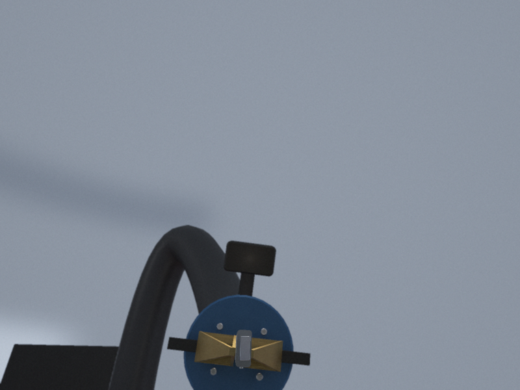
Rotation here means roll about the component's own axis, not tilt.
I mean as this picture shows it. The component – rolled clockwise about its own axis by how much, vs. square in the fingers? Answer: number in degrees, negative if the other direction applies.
-4.5

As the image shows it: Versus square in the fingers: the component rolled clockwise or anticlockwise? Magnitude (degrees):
Anticlockwise, 4.5°

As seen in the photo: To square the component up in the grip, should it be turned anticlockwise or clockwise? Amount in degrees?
Clockwise, 4.5°
